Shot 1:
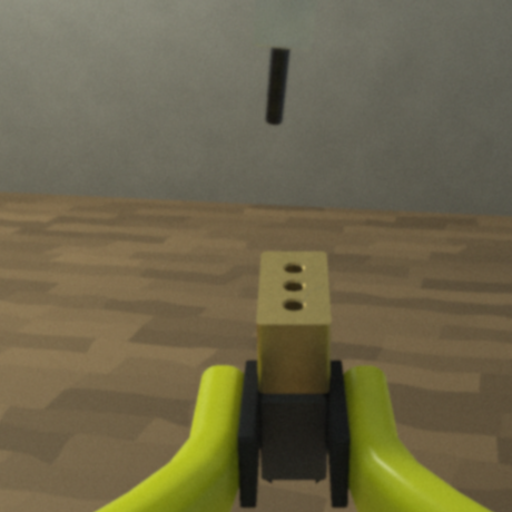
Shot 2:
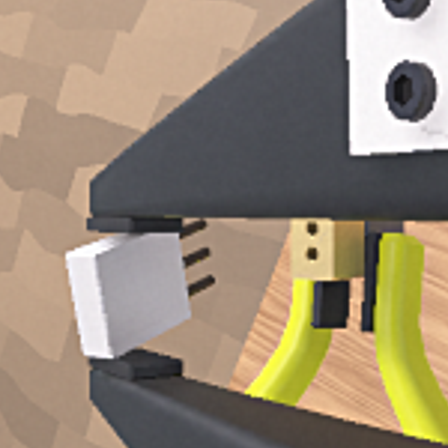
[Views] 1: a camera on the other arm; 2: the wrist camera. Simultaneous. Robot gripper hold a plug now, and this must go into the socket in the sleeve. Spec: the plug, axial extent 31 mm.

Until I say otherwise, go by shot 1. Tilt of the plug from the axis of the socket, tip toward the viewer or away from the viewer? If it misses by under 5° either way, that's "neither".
Away
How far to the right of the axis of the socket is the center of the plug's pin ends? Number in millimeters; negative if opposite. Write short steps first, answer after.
Tip at (275, 96), socket at (293, 285)
Gap along the axis ≈ 28.5 mm
Pushed straight in, it lands at (277, 299)
Its miss has a component of 16.3 px to the left
Scale that way ≈ 7.12 px/mm
Offset = 16.3 / 7.12 = 2.3 mm
Answer: -2.3
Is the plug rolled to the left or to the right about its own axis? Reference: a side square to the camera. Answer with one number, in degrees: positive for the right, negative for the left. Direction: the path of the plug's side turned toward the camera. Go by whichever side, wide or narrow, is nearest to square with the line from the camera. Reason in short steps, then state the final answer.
Across its tip, its midline runs from (267, 96) to (282, 97)
Square to the camera, that would run from (267, 95) to (282, 97)
So it's rolled about 1° to the right
Answer: +1
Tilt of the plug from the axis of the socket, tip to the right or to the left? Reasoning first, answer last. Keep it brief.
Tip at (275, 96)
10 mm back along its center line: (282, 17)
If it were straight, that would be at (274, 9)
The difference has a component of 8.9 px to the right
At about 8.93 px/mm, that's 8.9 / 8.93 = 1.0 mm
Its rear end leans asin(1.0 / 10) = 6° that way, so its tip points to the left
Answer: Left
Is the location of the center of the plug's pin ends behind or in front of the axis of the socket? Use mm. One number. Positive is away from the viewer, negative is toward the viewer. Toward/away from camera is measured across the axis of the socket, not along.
-3.6
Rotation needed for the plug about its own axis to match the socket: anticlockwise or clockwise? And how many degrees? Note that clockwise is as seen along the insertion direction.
0°
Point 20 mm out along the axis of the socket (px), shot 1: (293, 152)
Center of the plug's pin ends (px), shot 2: (206, 252)
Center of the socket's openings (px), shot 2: (311, 228)
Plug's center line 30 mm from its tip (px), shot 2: (92, 305)
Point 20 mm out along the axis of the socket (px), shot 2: (247, 230)
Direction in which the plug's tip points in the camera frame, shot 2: [0.63, -0.23, 0.74]
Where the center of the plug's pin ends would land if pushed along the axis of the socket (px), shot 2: (302, 247)
